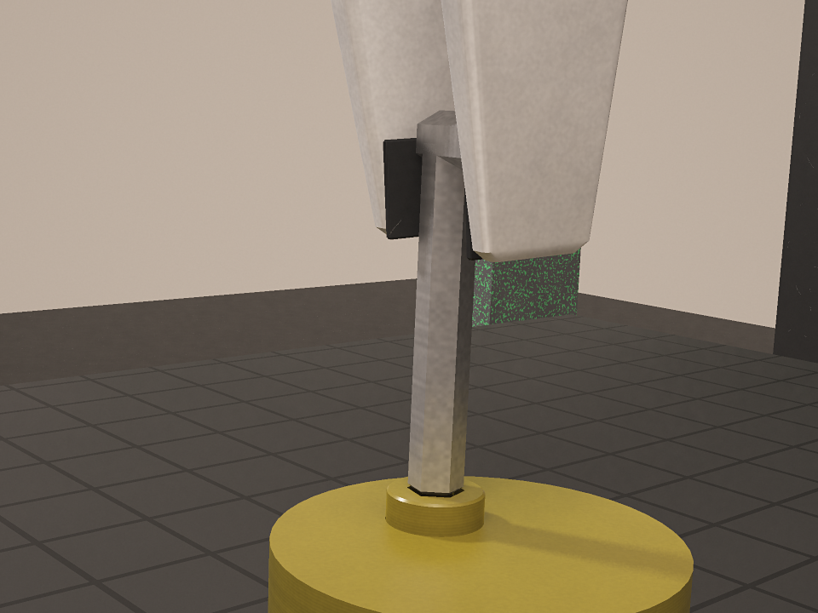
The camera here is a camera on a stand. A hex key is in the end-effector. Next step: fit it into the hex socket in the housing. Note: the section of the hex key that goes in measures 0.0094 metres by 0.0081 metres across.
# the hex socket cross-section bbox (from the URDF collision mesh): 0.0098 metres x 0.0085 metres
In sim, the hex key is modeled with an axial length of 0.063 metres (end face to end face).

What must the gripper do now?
It's lined up and straight, so guide it straight in.
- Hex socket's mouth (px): (435, 488)
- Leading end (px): (435, 487)
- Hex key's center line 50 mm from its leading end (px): (449, 190)
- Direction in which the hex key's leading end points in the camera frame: [-0.04, 0.99, 0.16]
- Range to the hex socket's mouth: 20.4 cm

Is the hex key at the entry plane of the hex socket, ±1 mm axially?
Yes
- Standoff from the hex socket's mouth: 0 mm
